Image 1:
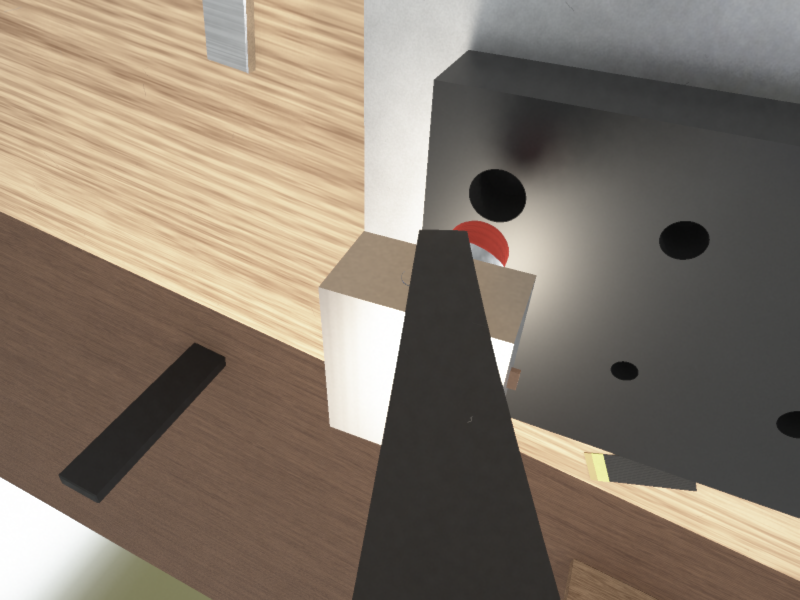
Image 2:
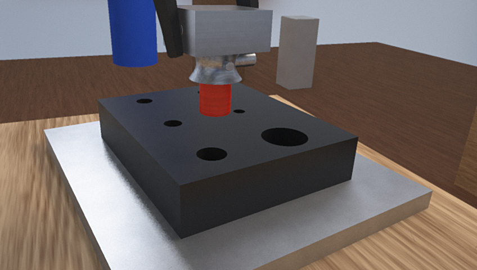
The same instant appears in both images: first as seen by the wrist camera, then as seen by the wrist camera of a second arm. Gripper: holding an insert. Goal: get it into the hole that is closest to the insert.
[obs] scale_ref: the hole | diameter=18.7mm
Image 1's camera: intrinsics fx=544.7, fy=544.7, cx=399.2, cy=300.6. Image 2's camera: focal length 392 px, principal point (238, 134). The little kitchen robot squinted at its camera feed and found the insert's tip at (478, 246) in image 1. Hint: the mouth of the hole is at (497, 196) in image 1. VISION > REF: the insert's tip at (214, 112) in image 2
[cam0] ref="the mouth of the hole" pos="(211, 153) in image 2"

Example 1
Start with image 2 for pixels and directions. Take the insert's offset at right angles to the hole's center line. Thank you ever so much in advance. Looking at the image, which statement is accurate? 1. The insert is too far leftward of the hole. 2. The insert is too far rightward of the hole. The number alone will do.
2

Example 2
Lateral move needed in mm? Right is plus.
-1.5 mm

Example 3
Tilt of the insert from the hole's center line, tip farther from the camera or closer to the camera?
closer

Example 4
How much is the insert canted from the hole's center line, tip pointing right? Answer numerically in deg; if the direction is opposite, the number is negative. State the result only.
0

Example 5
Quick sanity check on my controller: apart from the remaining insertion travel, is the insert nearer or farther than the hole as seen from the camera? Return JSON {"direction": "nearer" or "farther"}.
{"direction": "farther"}
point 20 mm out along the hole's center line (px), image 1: (478, 227)
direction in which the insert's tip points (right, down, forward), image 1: [0.37, -0.60, 0.71]
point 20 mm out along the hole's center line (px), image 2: (212, 122)
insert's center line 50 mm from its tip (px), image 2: (216, 23)
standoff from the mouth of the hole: 25.5 mm
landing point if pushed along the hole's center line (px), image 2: (214, 151)
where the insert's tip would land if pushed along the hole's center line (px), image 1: (501, 205)

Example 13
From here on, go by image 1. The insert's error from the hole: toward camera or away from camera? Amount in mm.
Away from camera, 2.2 mm.

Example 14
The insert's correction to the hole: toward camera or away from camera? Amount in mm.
Toward camera, 2.2 mm.
